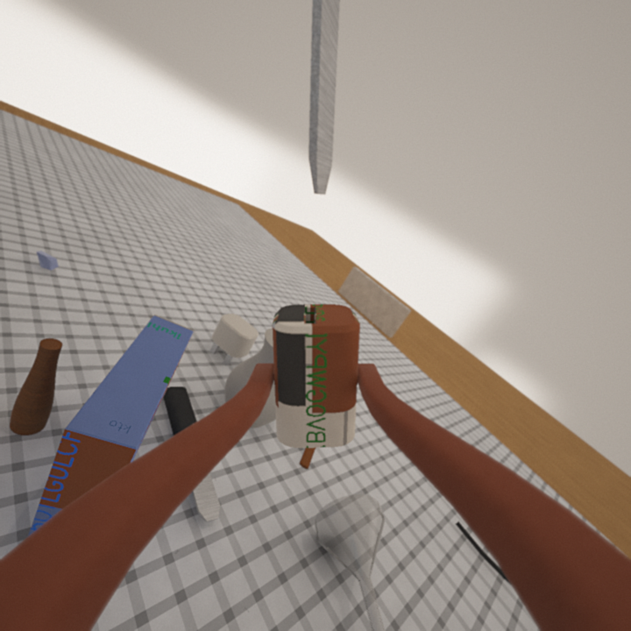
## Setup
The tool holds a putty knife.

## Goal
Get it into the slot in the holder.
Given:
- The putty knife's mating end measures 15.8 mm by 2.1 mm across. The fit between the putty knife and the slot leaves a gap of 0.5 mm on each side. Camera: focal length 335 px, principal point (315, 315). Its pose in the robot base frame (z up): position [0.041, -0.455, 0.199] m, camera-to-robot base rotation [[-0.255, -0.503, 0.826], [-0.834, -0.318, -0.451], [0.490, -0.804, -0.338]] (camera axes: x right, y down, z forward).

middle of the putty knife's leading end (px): (320, 194)
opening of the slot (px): (310, 314)
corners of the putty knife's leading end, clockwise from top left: (313, 194), (317, 194), (325, 195), (322, 195)
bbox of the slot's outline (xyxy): [305, 306, 316, 323]
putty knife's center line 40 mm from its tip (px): (326, 11)
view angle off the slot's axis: 72 degrees
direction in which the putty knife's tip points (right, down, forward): [-0.03, 0.95, 0.32]
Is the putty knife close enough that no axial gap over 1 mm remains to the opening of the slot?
no
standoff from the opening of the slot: 35.0 mm
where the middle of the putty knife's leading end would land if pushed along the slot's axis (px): (319, 317)
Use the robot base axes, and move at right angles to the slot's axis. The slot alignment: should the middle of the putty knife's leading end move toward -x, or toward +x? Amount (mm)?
+x, 3.3 mm
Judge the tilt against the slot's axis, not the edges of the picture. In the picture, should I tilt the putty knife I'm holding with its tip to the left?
No
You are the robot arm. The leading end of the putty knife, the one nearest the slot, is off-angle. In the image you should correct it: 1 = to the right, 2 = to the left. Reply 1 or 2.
1
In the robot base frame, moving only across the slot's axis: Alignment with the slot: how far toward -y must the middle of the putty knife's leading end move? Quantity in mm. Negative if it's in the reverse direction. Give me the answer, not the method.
-1.4
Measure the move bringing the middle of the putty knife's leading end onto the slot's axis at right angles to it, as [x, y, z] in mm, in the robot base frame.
[3.3, 1.4, -1.5]
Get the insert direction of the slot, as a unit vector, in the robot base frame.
[-0.21, -0.44, -0.87]
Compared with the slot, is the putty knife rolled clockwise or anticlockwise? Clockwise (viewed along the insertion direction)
clockwise
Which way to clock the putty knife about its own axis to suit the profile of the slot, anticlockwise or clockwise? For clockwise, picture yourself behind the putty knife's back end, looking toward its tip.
anticlockwise
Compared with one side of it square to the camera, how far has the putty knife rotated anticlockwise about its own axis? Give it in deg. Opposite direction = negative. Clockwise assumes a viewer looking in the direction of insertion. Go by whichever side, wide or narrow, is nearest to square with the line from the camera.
-16
